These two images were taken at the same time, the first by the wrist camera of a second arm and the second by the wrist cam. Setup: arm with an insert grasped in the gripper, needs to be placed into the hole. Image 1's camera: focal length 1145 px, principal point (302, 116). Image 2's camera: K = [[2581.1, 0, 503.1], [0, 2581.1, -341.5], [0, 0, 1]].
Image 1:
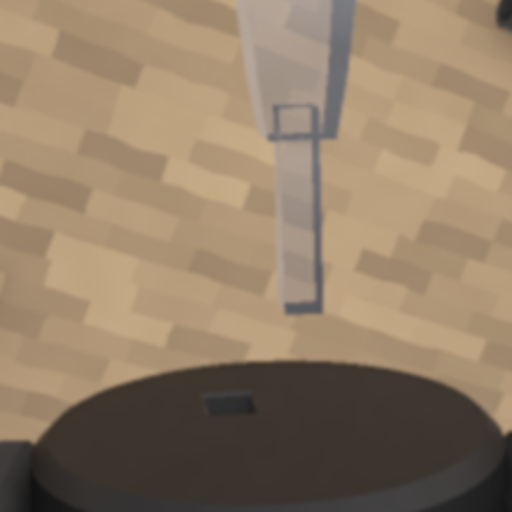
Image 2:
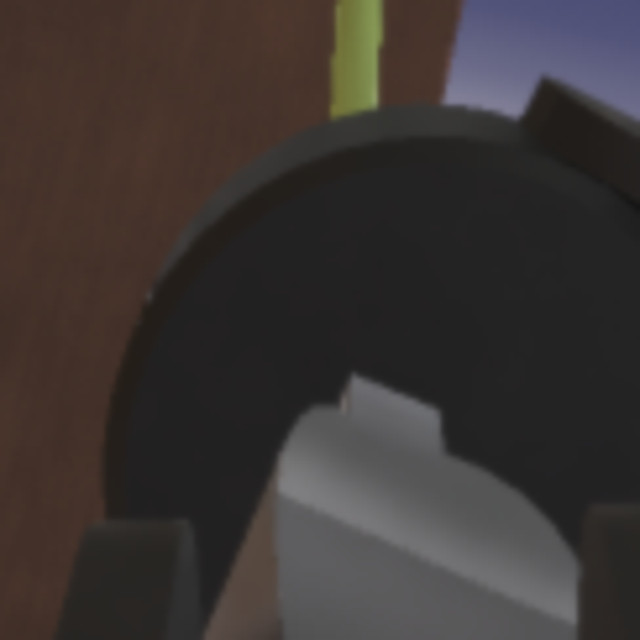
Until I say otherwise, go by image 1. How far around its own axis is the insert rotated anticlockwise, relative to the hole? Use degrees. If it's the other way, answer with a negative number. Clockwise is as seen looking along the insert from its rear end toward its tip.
-2
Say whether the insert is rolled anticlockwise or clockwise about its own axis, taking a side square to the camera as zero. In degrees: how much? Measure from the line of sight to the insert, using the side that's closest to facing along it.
7° anticlockwise
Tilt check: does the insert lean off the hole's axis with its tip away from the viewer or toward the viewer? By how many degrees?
0°
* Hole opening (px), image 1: (230, 403)
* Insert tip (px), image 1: (300, 308)
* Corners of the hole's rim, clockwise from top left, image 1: (204, 395), (249, 391), (258, 412), (209, 415)
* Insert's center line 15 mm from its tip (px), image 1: (296, 156)
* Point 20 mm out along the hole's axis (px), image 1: (224, 200)
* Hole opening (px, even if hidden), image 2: (335, 484)
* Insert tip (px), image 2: (383, 419)
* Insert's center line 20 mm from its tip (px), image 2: (386, 507)
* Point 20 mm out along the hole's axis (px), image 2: (331, 575)
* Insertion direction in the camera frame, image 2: [-0.05, 0.05, 1.00]
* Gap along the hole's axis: 9.1 mm
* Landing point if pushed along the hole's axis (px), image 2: (382, 386)
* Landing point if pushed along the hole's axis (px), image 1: (302, 399)
